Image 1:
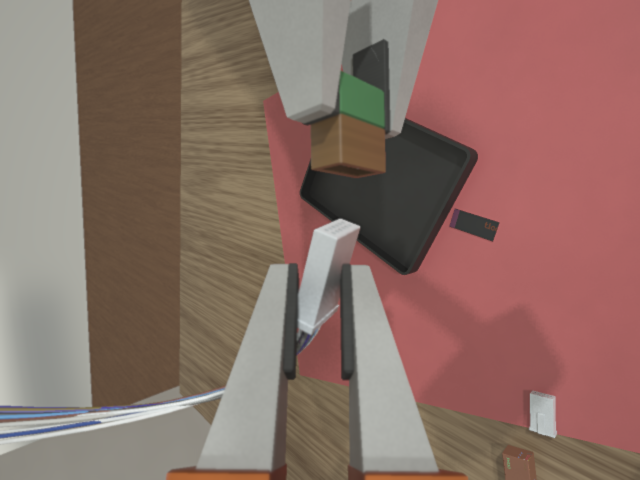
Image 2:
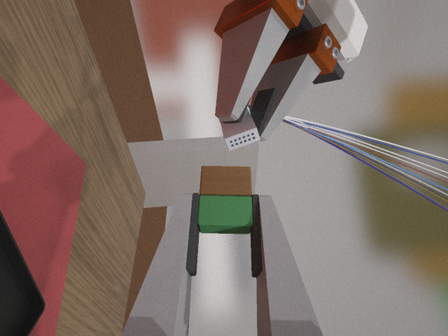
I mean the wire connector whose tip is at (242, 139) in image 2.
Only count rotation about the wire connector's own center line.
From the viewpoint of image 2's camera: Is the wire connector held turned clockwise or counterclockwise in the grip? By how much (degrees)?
clockwise, 28 deg
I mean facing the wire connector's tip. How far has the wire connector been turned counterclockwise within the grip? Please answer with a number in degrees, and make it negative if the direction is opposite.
-28
